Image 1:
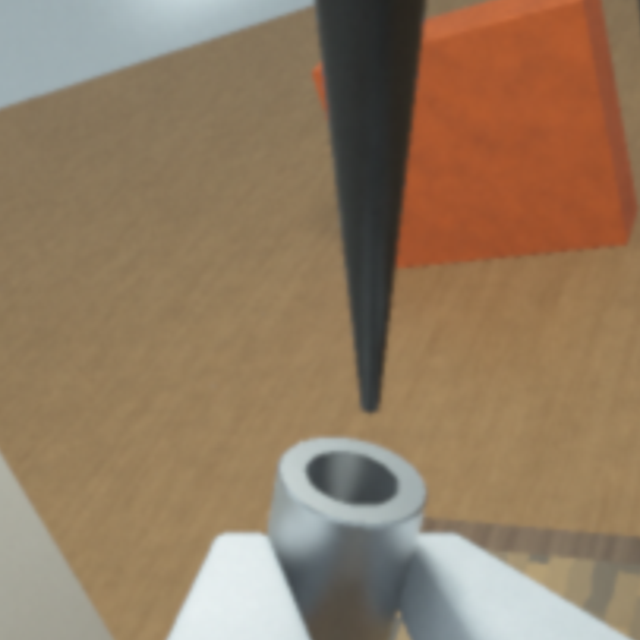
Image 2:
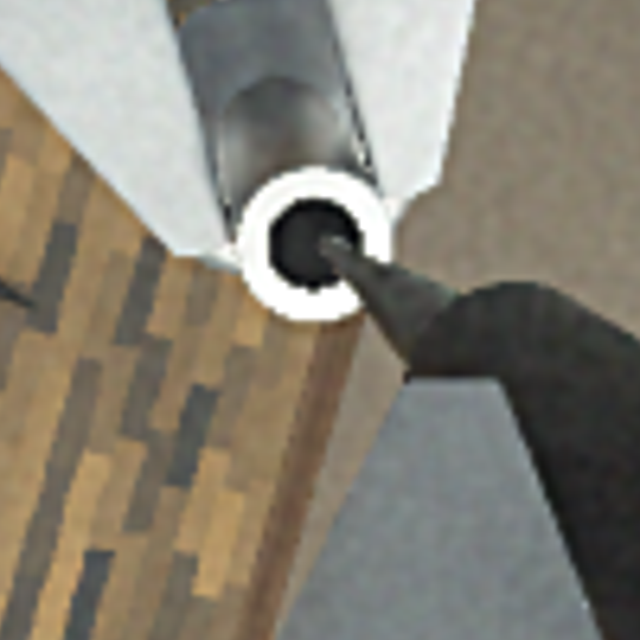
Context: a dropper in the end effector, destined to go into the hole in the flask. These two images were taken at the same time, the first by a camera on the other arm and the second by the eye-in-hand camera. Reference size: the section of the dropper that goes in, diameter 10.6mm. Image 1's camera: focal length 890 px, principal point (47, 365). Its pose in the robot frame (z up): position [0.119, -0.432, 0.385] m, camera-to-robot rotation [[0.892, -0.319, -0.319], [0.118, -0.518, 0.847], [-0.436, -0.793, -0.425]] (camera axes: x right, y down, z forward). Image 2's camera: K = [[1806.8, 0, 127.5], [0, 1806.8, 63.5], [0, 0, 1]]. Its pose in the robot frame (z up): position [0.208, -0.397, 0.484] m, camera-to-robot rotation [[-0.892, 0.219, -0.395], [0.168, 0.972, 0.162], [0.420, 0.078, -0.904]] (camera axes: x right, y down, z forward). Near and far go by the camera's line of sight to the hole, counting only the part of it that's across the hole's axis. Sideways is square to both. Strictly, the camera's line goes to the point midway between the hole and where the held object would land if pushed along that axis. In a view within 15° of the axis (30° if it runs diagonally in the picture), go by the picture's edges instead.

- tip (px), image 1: (370, 408)
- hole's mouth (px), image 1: (351, 477)
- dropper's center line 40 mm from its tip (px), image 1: (370, 54)
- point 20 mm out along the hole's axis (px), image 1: (381, 337)
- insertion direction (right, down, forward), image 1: [0.00, 0.86, 0.50]
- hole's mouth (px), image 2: (314, 244)
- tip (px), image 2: (327, 244)
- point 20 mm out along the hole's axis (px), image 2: (332, 300)
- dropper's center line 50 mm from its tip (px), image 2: (499, 382)
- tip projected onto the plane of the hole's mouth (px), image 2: (315, 212)
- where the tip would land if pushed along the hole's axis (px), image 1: (351, 495)

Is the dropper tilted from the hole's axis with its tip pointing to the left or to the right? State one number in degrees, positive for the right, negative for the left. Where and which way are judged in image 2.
-11

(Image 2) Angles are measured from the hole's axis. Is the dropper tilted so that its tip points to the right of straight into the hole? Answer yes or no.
no

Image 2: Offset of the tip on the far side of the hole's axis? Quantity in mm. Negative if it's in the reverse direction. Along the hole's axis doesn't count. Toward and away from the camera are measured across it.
-3.6

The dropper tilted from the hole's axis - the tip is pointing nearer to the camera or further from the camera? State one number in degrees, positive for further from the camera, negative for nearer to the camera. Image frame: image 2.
0
